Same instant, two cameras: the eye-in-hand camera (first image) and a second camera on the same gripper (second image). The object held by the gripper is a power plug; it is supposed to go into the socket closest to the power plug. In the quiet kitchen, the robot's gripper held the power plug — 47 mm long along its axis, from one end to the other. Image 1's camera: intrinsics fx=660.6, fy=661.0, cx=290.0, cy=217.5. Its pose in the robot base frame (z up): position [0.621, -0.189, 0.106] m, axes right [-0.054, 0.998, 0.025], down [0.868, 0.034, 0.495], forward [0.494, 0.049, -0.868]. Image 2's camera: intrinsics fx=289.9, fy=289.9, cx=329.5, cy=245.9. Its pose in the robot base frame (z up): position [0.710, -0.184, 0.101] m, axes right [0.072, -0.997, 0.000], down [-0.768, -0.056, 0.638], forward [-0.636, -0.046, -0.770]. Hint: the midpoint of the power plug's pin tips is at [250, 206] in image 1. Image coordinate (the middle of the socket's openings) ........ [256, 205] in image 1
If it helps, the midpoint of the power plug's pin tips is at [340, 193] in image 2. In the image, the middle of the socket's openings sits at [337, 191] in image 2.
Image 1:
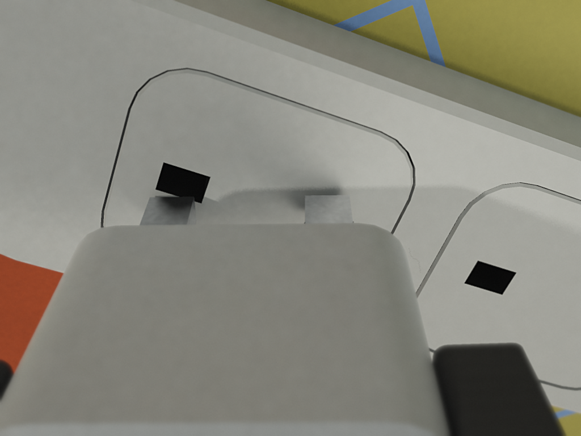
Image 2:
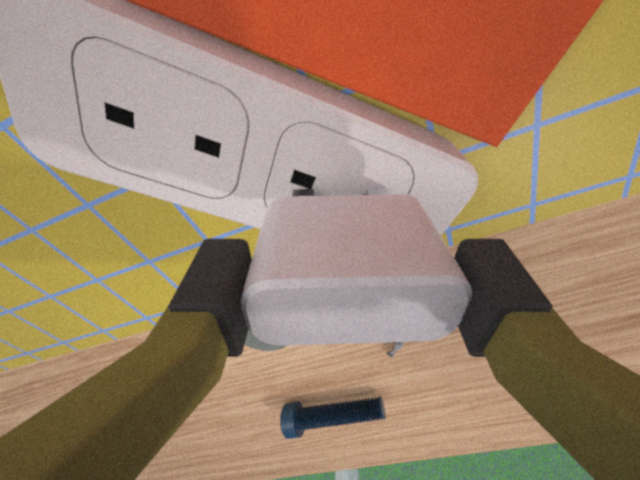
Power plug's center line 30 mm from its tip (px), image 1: [233, 354]
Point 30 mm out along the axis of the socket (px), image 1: [250, 342]
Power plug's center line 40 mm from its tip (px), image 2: [353, 287]
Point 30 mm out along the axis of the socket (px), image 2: [339, 257]
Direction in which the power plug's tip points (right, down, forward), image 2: [-0.04, -0.60, 0.80]
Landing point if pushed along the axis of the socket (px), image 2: [340, 192]
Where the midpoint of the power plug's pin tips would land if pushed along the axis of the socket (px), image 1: [250, 204]
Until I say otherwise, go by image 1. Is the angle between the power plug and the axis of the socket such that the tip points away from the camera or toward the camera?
Toward
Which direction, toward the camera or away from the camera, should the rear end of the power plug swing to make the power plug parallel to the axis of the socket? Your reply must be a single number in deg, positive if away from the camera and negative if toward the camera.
-2.9
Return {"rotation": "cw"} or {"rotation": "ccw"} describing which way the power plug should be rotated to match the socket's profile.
{"rotation": "cw"}
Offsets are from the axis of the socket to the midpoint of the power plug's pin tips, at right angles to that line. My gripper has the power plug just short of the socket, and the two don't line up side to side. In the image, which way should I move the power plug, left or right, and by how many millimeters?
Right, 1 mm
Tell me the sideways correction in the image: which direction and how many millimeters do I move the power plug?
Right, 1 mm
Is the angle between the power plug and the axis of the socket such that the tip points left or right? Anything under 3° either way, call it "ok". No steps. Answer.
ok
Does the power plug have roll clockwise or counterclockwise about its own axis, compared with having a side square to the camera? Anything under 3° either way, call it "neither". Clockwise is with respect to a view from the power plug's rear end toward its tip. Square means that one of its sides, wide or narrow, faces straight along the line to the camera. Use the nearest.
Counterclockwise
